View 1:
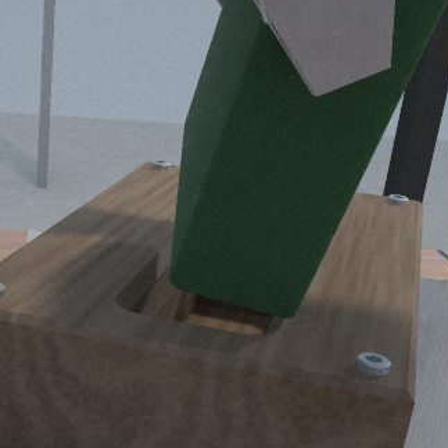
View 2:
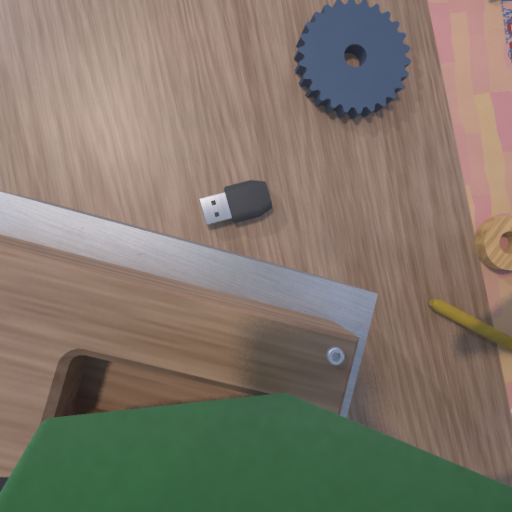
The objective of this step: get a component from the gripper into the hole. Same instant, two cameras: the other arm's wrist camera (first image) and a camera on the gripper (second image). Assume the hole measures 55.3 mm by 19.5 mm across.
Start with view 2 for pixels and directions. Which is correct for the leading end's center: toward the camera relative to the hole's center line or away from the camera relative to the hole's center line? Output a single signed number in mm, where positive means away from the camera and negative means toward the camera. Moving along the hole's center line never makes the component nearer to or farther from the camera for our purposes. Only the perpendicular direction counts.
+0.9
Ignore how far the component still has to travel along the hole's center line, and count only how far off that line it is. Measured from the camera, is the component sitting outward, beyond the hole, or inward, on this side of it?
Outward
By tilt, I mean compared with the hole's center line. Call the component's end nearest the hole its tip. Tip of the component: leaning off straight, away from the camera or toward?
Away
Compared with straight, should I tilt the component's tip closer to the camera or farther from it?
Closer to the camera.
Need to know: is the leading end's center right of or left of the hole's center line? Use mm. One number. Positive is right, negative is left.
+1.5
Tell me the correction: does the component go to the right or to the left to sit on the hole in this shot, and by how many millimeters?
To the left, 1.5 millimeters
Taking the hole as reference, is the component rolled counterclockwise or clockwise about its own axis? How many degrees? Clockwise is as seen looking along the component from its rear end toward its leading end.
Counterclockwise, 14°
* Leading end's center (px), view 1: [232, 206]
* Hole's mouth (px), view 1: [231, 260]
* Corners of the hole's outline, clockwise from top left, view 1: [209, 211], [311, 227], [262, 331], [123, 305]
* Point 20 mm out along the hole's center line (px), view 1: [248, 136]
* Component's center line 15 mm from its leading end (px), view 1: [266, 119]
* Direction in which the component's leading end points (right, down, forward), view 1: [-0.24, 0.73, 0.64]
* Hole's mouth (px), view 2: [176, 423]
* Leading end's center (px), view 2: [179, 450]
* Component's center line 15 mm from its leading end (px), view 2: [195, 478]
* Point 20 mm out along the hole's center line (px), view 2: [167, 477]
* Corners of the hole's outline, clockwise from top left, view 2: [69, 354], [298, 409], [278, 489], [45, 439]
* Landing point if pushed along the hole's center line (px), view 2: [181, 428]
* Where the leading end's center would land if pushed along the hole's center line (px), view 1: [225, 262]
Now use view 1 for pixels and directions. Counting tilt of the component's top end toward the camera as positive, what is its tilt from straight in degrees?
13°
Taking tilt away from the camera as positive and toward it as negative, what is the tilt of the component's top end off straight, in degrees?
-13°
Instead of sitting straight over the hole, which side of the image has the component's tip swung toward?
Left
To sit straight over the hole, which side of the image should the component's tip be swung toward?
Right
